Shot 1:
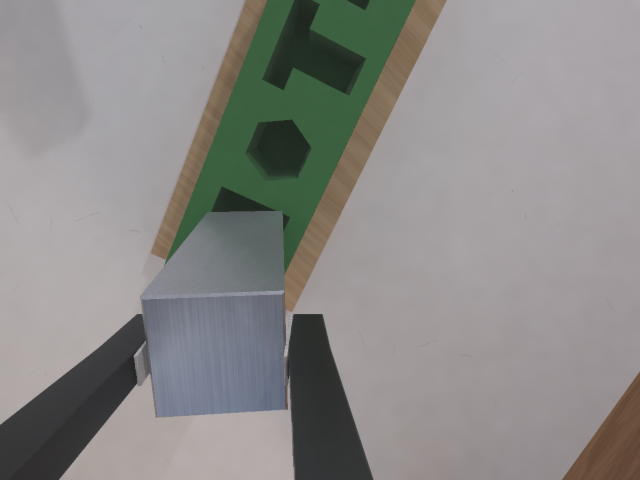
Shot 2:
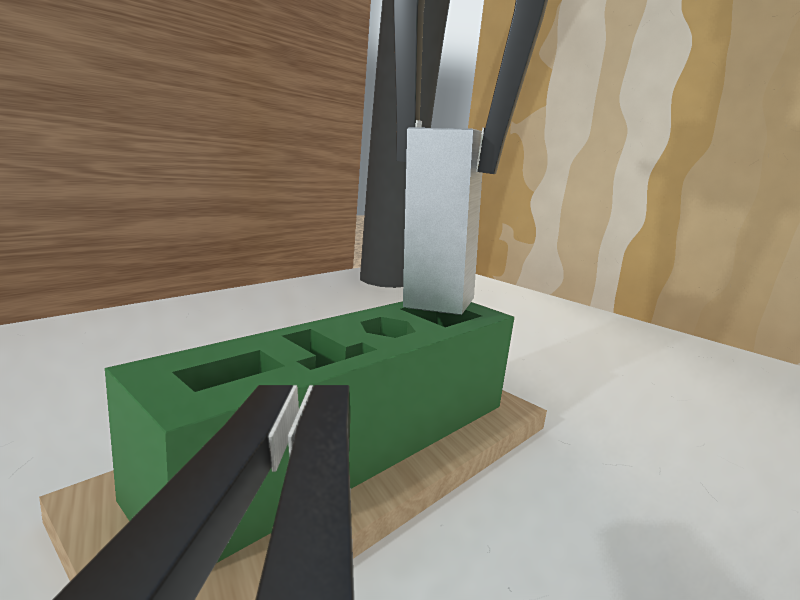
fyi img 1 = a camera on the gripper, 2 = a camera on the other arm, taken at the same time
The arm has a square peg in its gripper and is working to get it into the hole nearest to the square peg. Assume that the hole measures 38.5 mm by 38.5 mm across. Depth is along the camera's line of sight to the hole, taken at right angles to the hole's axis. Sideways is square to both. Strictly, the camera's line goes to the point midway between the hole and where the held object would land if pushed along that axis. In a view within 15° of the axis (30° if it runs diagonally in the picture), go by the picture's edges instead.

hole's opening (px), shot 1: (242, 234)
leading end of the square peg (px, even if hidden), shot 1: (247, 246)
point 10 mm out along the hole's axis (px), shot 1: (239, 239)
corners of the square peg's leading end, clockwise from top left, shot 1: (209, 213), (281, 211), (282, 277), (214, 280)
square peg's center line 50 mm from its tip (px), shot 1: (238, 281)
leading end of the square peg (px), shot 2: (439, 303)
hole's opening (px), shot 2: (441, 312)
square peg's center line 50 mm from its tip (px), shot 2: (443, 226)
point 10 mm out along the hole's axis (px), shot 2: (443, 297)
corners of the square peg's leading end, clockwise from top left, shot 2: (404, 307), (421, 293), (472, 299), (460, 314)
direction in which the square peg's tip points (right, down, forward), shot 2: [-0.03, 0.96, 0.28]
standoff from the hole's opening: 4.1 mm
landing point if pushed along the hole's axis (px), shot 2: (438, 309)
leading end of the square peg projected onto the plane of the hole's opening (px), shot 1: (248, 244)
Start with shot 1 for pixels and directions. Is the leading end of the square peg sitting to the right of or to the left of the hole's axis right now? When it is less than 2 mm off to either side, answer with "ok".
right
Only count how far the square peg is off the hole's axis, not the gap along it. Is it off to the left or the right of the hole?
right
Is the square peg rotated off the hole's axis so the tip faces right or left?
left
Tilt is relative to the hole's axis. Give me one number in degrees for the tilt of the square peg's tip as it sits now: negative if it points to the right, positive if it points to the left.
+3°
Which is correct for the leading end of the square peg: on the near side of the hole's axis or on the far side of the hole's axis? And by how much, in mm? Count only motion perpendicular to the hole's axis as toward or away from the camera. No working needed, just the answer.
far side, 3.4 mm
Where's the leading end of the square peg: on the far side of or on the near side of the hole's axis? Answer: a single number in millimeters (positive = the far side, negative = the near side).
3.4
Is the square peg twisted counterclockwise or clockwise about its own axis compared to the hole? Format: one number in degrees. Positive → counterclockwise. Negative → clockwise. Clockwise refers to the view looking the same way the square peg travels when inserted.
25
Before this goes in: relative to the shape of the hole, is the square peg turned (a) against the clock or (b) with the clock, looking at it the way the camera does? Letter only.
a
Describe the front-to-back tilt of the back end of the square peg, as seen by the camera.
Leaning toward the camera
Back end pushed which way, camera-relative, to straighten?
Away from the camera.
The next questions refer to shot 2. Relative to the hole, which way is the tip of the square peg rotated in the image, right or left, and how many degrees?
Right, 4 degrees
